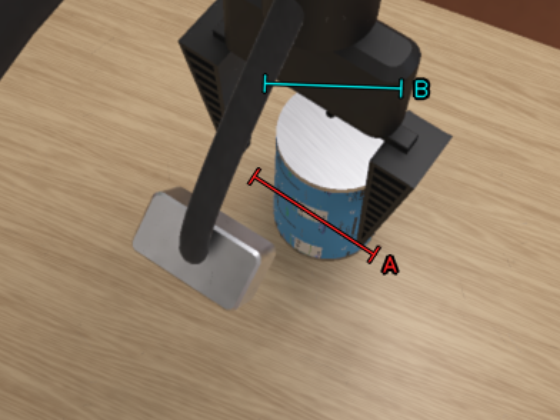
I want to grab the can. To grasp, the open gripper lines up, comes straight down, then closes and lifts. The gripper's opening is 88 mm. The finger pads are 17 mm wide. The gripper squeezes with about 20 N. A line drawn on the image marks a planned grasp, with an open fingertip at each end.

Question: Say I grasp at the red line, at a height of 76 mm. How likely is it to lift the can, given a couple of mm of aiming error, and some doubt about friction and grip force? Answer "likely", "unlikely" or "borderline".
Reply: unlikely
